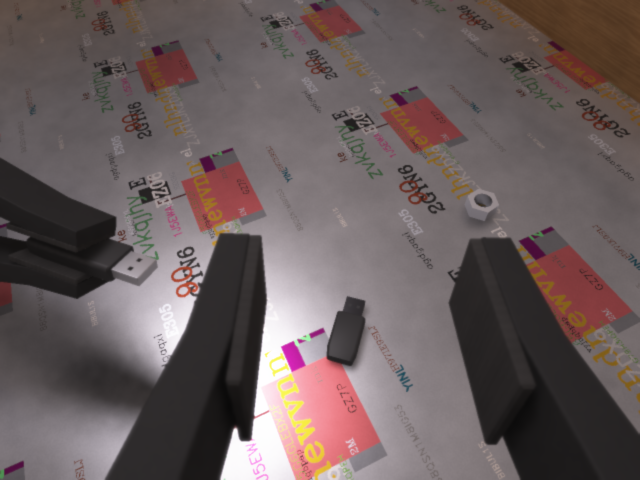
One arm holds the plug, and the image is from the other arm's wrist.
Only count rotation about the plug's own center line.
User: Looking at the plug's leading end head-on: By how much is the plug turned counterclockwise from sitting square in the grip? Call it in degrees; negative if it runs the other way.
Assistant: 18
